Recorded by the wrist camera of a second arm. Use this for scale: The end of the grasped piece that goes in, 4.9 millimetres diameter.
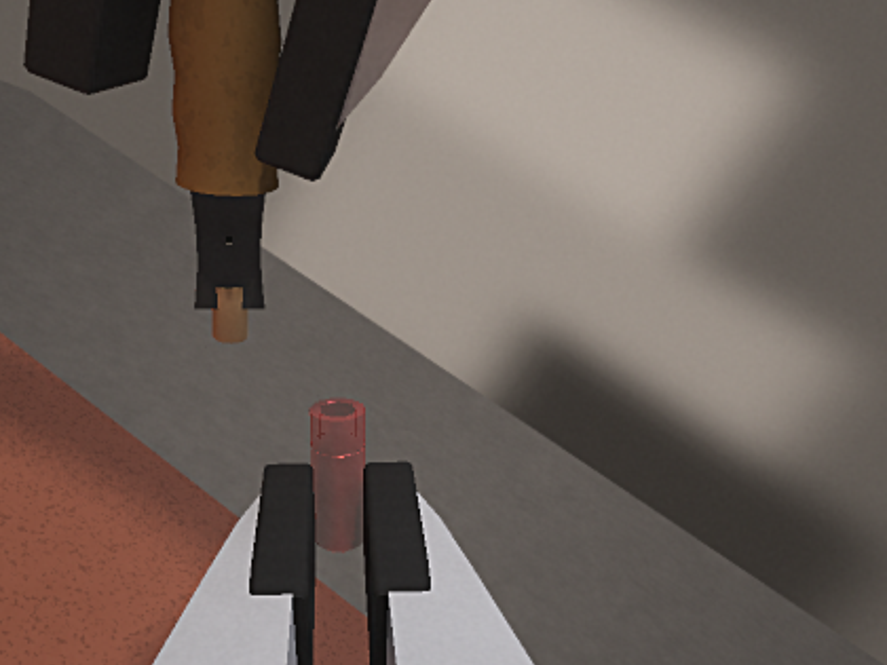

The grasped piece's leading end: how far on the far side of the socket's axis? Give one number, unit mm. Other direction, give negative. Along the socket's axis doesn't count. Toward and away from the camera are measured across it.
-4.0
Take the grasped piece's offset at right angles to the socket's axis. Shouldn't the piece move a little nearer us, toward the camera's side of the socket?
No
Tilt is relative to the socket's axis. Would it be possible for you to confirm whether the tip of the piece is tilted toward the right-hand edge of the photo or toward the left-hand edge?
It is tilted toward the left-hand edge.
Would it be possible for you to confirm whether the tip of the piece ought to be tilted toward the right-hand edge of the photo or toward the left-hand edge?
It ought to be tilted toward the right-hand edge.
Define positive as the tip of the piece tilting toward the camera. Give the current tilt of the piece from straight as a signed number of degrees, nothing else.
-6
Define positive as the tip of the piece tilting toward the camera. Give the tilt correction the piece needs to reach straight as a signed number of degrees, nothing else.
6
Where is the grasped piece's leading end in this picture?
(230, 336)
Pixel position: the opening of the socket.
(337, 409)
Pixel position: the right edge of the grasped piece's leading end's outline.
(247, 336)
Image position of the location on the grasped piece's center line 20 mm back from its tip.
(228, 190)
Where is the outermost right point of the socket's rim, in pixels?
(355, 408)
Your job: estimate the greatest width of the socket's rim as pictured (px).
36
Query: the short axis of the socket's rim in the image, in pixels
15
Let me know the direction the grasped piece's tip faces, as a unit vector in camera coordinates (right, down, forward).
[-0.08, 0.86, 0.50]
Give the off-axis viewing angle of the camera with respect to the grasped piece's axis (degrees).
65
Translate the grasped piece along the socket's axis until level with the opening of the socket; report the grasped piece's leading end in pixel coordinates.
(237, 425)
